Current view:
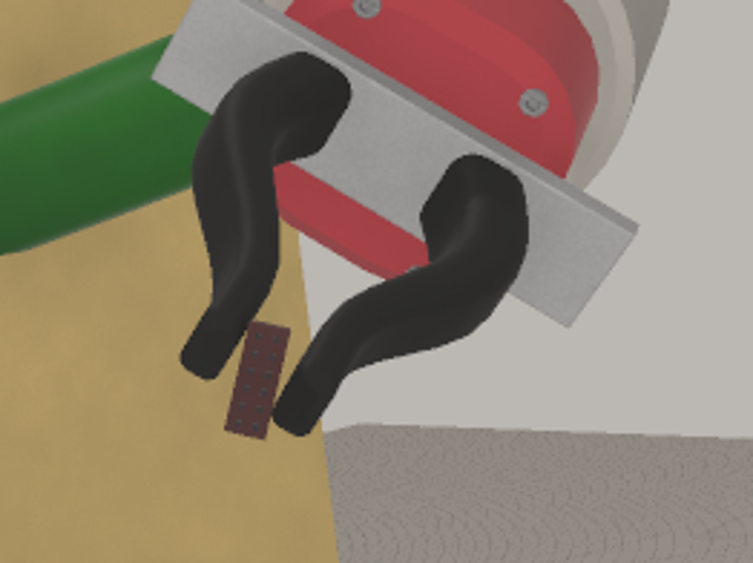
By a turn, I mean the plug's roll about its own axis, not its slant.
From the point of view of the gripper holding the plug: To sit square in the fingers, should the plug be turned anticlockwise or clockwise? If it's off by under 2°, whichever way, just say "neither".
Anticlockwise

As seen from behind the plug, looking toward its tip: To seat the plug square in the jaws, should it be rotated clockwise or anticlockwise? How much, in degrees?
Anticlockwise, 18°

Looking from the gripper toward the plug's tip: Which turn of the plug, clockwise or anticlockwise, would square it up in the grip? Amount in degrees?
Anticlockwise, 18°
